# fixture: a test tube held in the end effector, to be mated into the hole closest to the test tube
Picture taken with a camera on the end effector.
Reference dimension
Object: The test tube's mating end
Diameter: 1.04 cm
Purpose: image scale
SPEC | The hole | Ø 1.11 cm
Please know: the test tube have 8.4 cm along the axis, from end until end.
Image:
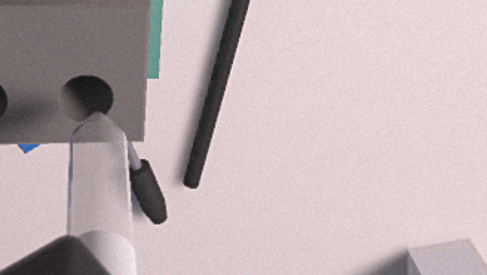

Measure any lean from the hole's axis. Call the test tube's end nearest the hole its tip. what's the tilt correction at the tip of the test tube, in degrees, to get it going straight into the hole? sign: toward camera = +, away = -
+2°
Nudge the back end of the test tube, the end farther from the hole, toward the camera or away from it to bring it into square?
Away from it
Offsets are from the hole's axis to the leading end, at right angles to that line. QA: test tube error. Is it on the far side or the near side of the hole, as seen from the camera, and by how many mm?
Near side, 1.2 mm
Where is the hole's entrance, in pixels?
[85, 99]
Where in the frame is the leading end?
[97, 117]
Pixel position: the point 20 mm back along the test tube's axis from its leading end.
[98, 177]
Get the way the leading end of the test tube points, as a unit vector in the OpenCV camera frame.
[0.01, -0.48, 0.88]
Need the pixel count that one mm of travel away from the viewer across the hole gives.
4.3
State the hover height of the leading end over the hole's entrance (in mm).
9.1
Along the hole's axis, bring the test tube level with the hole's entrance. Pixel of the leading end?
[94, 93]
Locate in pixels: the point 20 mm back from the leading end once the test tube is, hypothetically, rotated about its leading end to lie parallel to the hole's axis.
[104, 180]
